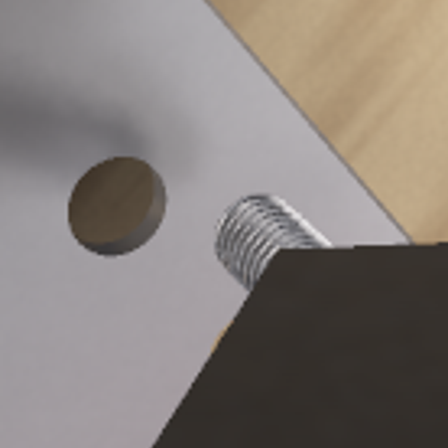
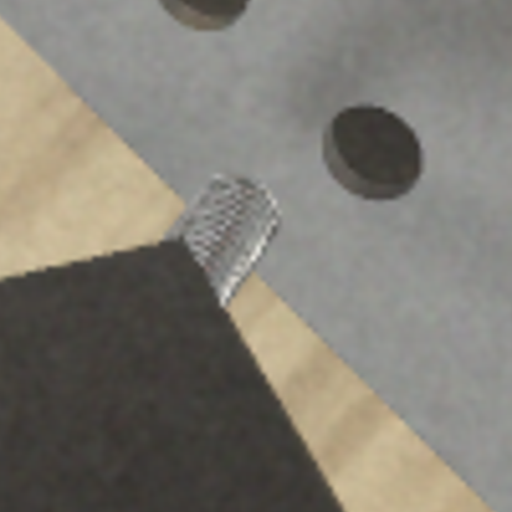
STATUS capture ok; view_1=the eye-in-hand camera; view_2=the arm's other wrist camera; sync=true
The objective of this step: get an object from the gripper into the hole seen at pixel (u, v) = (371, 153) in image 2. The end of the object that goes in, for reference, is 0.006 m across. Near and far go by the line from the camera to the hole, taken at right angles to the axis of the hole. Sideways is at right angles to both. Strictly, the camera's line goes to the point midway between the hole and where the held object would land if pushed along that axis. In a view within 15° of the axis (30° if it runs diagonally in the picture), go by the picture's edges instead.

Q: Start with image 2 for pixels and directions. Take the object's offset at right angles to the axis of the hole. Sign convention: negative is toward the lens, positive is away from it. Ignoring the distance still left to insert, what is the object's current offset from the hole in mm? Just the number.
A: 4.4
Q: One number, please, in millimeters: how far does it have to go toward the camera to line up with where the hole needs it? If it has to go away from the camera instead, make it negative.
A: +4.4 mm
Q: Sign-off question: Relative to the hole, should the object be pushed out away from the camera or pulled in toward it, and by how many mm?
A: In toward the camera, 4.4 mm
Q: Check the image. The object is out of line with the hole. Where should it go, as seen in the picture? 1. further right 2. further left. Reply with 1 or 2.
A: 1
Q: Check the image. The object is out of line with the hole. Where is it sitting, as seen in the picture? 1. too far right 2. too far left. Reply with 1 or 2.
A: 2
